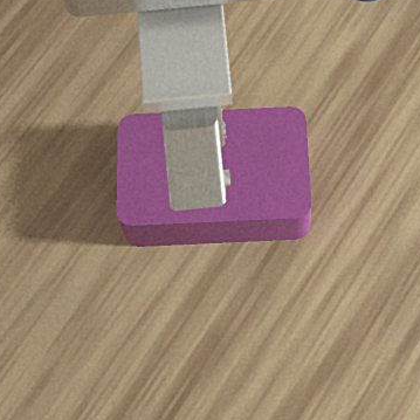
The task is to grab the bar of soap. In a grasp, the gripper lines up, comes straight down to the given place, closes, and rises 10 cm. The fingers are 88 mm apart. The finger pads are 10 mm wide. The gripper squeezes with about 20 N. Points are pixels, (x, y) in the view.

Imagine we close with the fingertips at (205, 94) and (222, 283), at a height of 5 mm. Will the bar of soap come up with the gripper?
Yes
